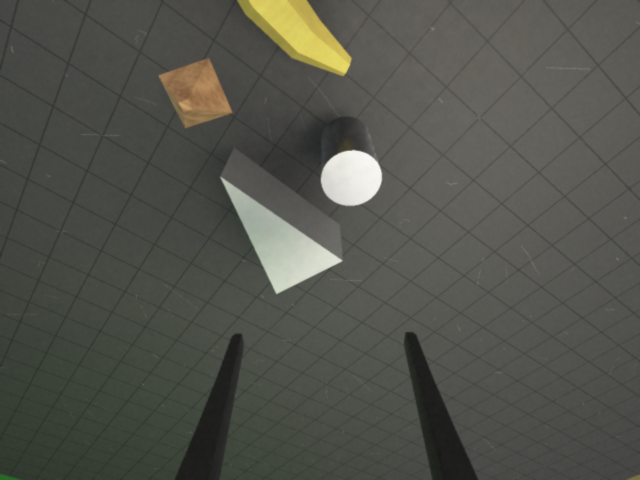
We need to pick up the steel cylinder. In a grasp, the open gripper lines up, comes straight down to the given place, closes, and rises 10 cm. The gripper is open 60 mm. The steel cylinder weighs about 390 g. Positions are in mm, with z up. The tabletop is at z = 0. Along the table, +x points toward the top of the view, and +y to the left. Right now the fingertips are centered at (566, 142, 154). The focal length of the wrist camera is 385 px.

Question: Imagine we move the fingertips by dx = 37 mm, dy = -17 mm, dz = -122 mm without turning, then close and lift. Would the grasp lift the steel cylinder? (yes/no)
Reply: no

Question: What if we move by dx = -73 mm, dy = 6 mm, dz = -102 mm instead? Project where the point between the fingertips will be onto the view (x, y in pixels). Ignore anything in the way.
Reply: (313, 294)

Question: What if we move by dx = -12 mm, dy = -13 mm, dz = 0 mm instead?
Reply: (358, 359)
